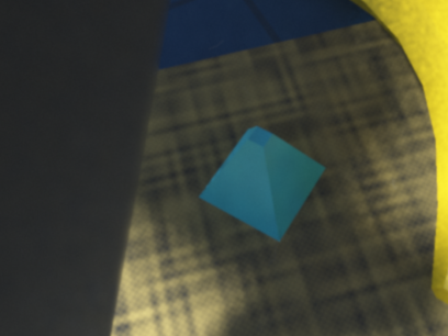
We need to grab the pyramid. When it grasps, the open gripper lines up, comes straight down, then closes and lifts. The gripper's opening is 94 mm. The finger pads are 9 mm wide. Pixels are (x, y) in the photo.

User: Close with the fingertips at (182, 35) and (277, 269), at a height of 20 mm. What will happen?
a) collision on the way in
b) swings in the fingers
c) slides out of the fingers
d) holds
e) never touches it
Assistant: c
